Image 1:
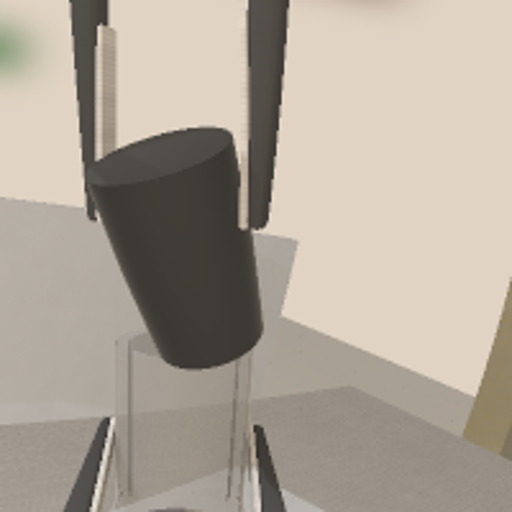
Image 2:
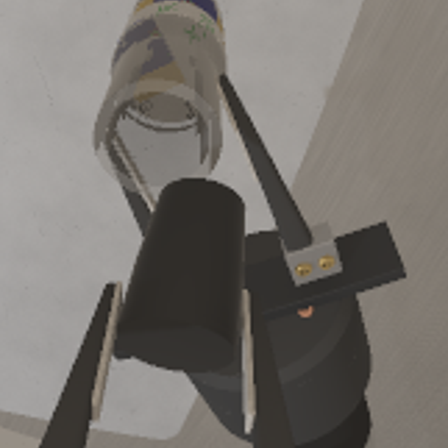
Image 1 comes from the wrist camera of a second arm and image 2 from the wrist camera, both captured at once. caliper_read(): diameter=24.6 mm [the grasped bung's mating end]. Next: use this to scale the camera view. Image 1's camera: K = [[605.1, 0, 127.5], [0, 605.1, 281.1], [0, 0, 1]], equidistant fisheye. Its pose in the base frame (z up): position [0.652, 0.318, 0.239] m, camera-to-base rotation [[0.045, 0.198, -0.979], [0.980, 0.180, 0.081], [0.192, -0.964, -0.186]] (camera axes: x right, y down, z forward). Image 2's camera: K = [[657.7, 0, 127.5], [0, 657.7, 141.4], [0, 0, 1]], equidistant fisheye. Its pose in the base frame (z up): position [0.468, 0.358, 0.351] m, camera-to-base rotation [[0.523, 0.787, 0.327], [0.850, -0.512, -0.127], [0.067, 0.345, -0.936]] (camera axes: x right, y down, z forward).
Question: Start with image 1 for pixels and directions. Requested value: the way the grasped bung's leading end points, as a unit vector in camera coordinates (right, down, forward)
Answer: [0.29, 0.85, 0.44]

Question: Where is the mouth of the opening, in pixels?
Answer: (184, 342)

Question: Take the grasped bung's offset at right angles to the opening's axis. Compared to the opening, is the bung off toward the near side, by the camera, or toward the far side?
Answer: Toward the near side, 17.1 mm.

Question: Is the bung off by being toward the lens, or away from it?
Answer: Toward the lens, 17.1 mm.

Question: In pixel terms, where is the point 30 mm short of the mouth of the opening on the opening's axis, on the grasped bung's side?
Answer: (186, 208)

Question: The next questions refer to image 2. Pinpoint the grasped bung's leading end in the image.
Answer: (201, 206)

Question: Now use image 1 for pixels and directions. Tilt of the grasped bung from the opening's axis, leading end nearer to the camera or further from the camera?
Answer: further

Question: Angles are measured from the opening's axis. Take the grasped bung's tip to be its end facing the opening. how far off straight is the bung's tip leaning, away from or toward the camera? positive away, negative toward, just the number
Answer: +19°

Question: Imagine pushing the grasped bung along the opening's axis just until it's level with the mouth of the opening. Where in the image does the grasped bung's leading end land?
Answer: (208, 366)

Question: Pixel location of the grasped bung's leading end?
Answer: (209, 335)

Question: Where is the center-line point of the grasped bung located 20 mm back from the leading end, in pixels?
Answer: (184, 245)

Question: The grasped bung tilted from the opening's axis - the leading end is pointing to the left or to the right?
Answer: right

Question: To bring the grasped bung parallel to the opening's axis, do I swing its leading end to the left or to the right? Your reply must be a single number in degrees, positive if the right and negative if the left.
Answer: -15

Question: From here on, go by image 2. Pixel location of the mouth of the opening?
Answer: (157, 140)

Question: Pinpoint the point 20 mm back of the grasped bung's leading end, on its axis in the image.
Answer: (188, 276)

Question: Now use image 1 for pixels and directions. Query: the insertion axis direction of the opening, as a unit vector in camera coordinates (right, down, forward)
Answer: [0.00, 0.99, 0.17]

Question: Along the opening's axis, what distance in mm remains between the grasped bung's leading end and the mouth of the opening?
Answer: 6.4 mm

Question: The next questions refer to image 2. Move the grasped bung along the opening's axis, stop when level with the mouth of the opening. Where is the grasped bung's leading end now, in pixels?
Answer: (202, 193)

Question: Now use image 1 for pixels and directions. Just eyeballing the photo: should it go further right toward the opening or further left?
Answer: It should go further left.

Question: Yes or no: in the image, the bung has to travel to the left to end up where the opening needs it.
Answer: Yes

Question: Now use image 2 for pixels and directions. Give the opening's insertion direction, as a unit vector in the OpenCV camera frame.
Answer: [0.11, -0.42, 0.90]

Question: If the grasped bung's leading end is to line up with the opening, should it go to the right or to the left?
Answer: left

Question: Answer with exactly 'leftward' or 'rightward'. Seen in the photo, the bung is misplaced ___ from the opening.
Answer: rightward

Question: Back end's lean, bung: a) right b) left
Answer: b
